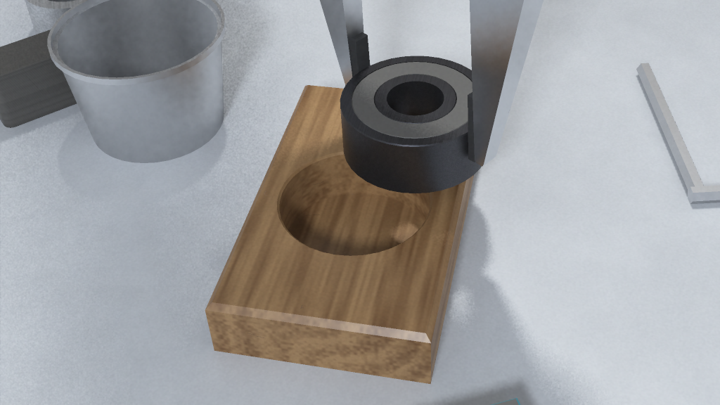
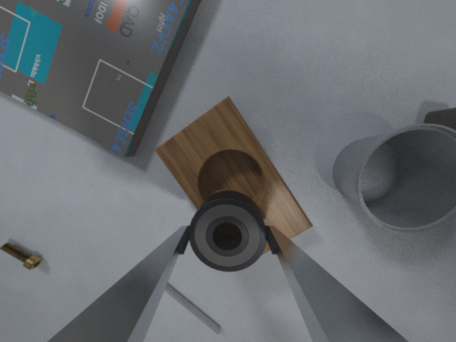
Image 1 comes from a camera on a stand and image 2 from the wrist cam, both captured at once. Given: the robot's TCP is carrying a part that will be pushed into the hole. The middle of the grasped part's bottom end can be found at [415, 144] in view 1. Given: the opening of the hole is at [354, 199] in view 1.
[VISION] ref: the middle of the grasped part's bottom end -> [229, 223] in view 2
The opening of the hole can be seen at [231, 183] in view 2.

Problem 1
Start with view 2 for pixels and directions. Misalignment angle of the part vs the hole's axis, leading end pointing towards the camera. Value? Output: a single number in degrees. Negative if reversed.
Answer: 0
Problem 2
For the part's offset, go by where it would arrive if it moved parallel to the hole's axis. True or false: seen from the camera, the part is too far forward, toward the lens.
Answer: False
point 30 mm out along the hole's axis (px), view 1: [348, 110]
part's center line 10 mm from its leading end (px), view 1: [415, 115]
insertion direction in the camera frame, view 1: [0.04, 0.74, 0.68]
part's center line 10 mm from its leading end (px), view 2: [227, 231]
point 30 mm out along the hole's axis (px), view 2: [228, 198]
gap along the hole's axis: 6 mm
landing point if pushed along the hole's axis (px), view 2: [229, 218]
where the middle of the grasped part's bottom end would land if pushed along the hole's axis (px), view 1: [415, 162]
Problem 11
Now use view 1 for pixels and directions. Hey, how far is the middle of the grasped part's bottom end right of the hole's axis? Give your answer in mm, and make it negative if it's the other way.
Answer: 17
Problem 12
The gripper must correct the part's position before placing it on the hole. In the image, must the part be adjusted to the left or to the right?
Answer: To the left
